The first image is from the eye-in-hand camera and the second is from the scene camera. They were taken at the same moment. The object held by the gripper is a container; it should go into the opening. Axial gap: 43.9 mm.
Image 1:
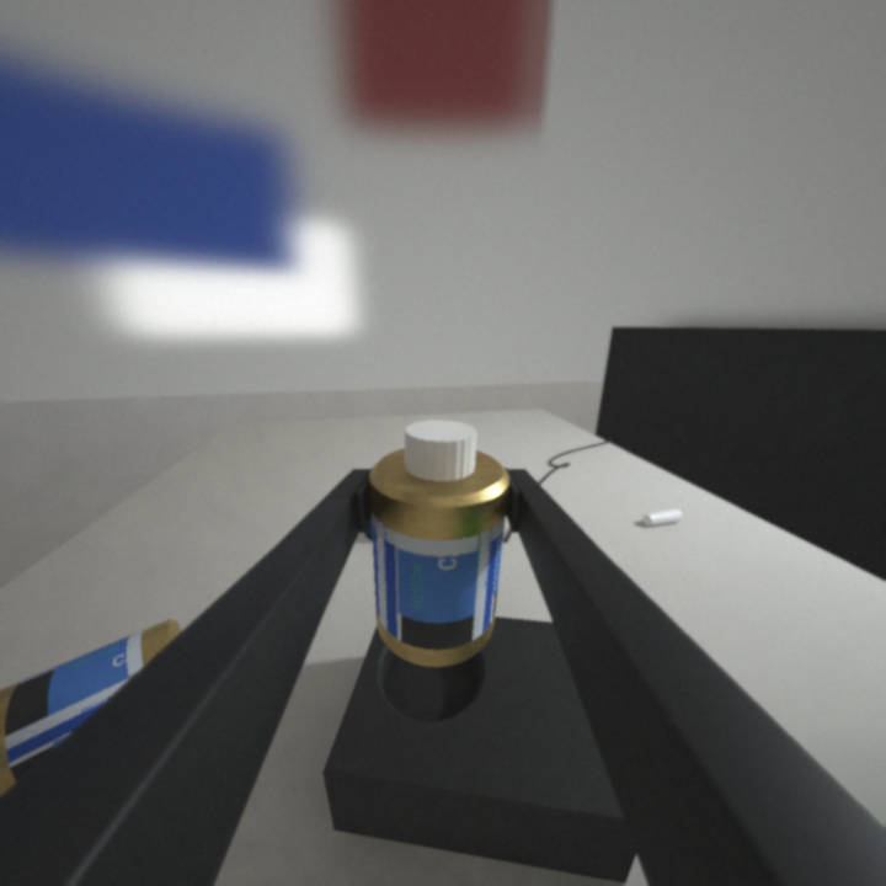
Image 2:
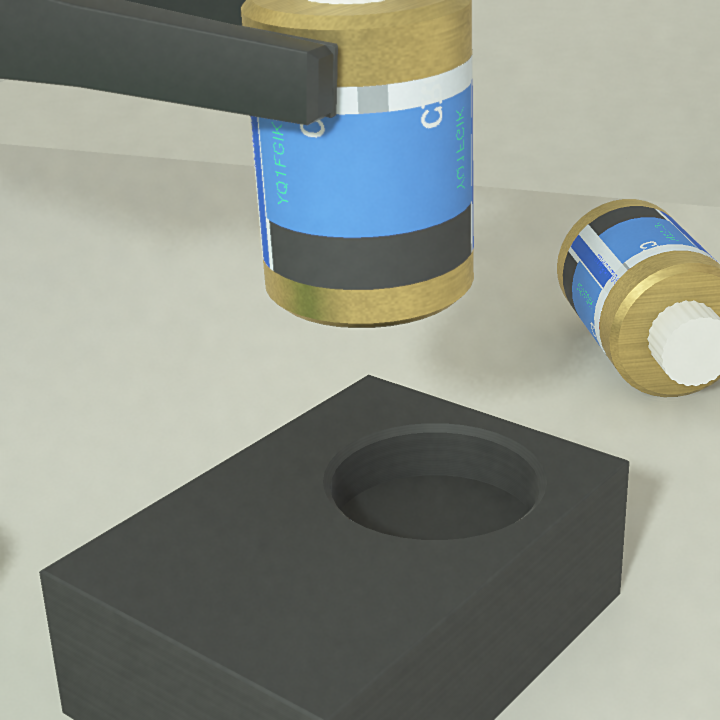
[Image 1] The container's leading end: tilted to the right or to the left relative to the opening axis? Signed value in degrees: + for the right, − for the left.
-2
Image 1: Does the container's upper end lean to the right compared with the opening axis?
Yes
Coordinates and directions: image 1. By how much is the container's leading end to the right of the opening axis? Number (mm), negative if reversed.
2
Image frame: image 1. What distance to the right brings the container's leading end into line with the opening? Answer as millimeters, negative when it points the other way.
-2
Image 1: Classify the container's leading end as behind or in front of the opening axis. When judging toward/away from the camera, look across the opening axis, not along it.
In front
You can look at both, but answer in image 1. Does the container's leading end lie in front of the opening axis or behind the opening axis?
In front
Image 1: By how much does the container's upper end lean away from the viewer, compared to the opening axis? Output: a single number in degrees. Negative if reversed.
0
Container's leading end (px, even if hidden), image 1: (435, 614)
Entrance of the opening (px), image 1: (431, 663)
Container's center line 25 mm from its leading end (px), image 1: (437, 560)
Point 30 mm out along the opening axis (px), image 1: (430, 613)
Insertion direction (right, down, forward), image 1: [0.00, 0.94, 0.33]
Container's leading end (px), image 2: (369, 286)
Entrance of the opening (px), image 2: (434, 477)
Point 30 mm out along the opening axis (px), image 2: (433, 355)
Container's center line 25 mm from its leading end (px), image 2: (364, 172)
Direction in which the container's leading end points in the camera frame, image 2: [0.05, 0.88, 0.46]
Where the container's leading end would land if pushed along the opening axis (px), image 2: (374, 466)
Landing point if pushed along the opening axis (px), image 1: (436, 695)
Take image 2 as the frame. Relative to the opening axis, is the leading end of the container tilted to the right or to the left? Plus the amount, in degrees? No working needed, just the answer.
1 degree right
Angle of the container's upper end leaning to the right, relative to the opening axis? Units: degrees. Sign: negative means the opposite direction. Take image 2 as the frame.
-1
